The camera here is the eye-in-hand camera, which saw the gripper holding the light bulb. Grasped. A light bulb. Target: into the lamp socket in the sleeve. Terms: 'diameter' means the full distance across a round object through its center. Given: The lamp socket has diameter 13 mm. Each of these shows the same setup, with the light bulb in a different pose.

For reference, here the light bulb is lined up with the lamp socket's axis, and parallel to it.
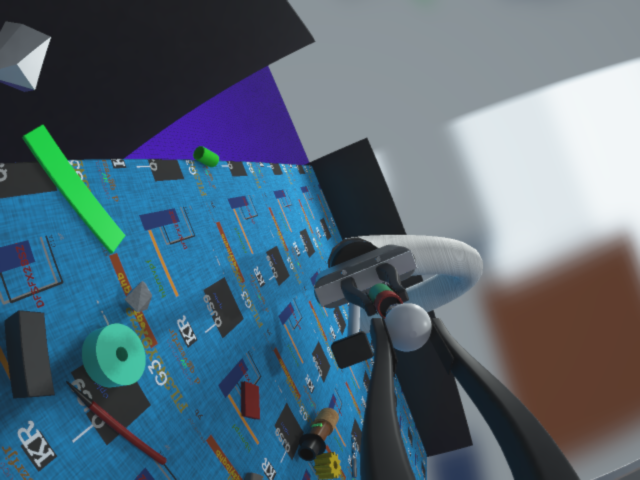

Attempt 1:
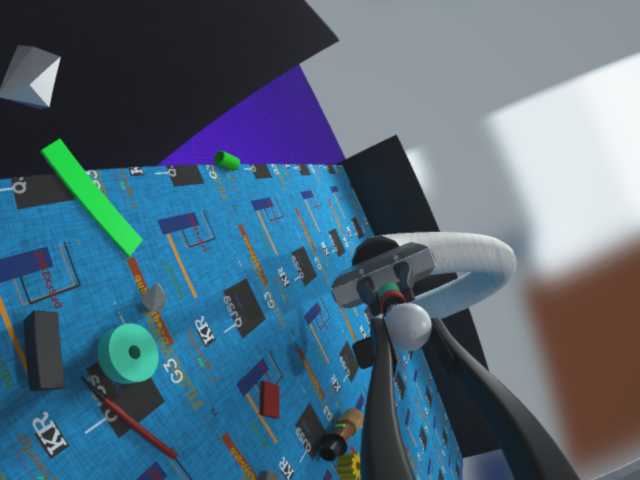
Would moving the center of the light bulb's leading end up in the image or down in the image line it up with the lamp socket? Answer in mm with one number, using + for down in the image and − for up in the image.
-1.4
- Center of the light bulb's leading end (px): (396, 314)
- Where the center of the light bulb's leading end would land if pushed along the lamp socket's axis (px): (394, 309)
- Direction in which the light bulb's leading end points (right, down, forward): [0.02, -0.03, 1.00]

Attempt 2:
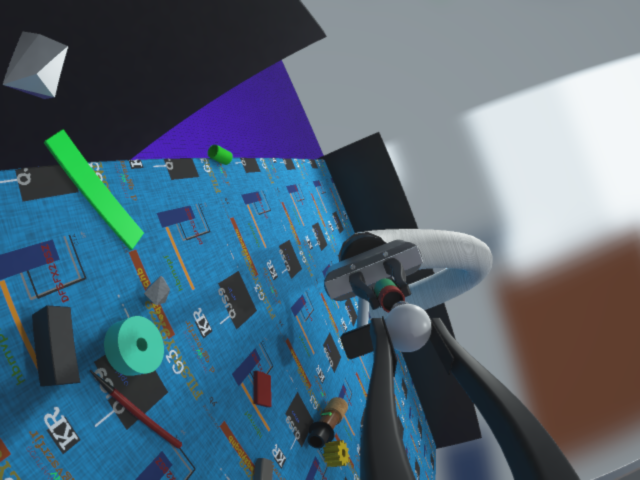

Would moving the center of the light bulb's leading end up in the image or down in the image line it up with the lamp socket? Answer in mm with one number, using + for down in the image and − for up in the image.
1.5
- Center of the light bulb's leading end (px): (401, 311)
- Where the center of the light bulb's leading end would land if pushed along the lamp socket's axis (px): (393, 299)
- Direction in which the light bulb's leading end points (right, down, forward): [0.13, -0.10, 0.99]

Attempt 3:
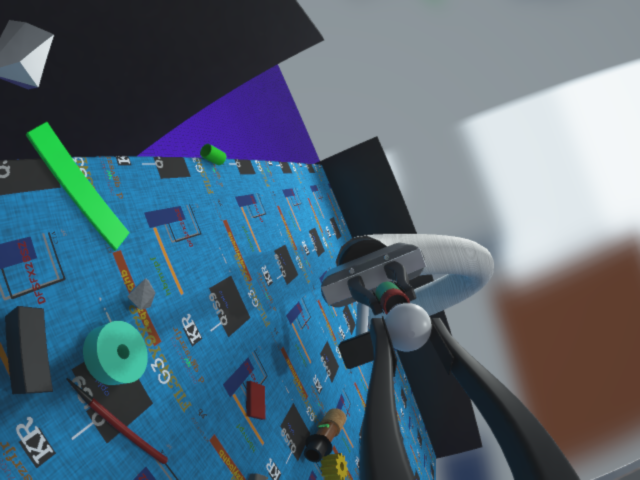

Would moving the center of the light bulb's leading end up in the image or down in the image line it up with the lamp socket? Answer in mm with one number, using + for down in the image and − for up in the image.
-2.3
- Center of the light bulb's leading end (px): (399, 314)
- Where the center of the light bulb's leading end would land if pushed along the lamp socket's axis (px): (396, 309)
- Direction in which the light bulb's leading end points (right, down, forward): [0.09, -0.03, 1.00]

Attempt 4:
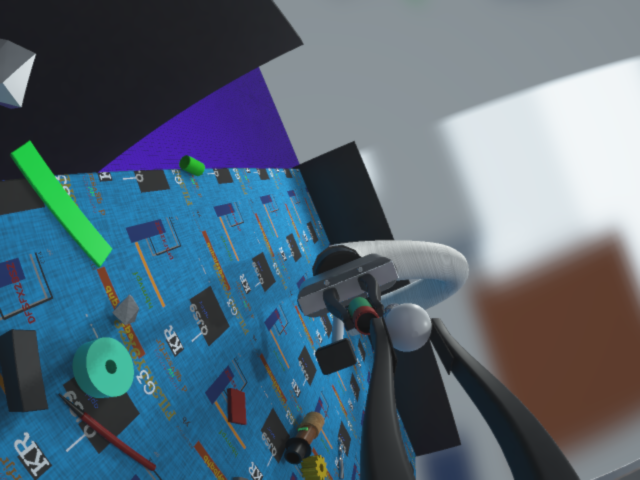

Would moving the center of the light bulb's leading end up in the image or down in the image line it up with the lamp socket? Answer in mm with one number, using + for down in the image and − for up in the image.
11.2
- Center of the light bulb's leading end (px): (393, 313)
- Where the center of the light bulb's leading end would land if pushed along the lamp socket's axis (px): (384, 304)
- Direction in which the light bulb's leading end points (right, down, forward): [-0.05, -0.04, 1.00]

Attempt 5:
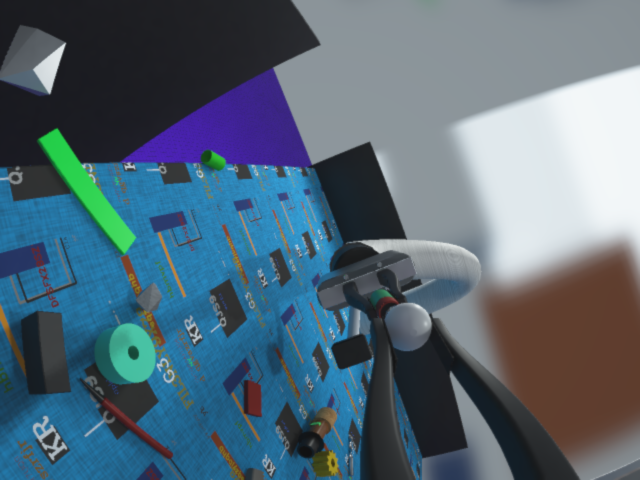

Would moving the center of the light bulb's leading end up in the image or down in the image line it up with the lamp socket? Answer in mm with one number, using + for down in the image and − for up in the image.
5.2
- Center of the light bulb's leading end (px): (396, 315)
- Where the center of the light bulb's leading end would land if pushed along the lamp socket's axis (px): (386, 304)
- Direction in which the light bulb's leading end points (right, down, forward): [0.01, 0.02, 1.00]
